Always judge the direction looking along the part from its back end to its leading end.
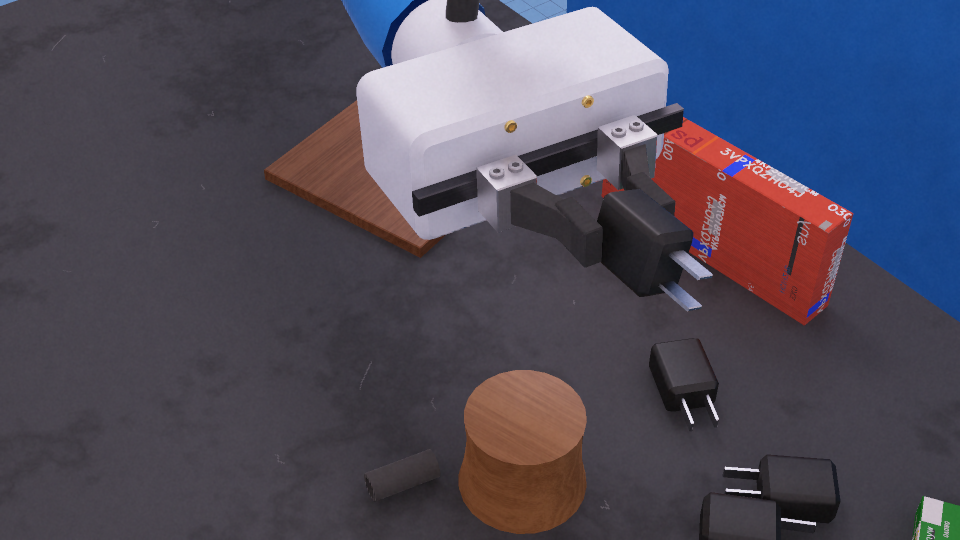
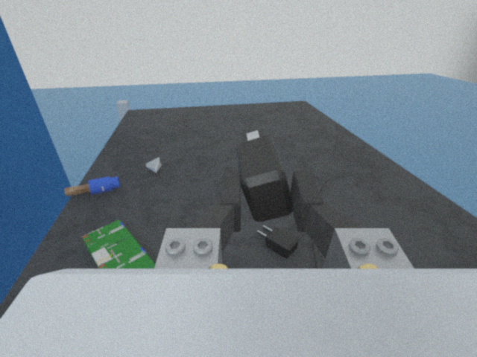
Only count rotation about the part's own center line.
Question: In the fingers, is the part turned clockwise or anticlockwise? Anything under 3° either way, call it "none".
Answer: anticlockwise
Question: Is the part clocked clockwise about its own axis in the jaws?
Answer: no
